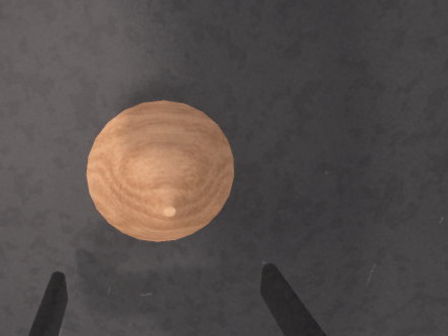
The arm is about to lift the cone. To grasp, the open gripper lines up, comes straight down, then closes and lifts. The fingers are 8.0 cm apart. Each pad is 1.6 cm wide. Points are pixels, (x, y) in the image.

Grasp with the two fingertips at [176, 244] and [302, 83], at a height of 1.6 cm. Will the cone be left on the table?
Yes
